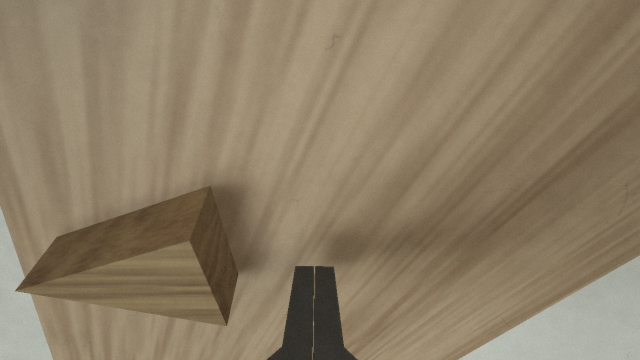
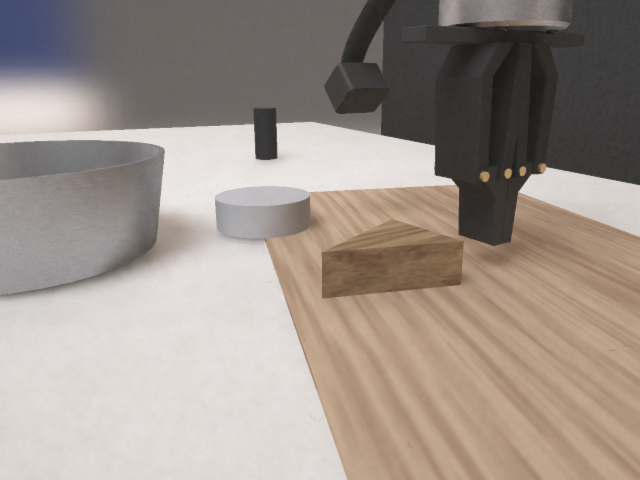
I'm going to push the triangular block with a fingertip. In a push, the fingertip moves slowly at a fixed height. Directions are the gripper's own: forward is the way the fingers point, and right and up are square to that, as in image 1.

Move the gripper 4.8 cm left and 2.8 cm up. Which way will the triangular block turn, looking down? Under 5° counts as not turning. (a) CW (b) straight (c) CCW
c

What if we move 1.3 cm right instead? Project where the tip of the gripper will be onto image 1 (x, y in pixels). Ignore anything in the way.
[352, 286]
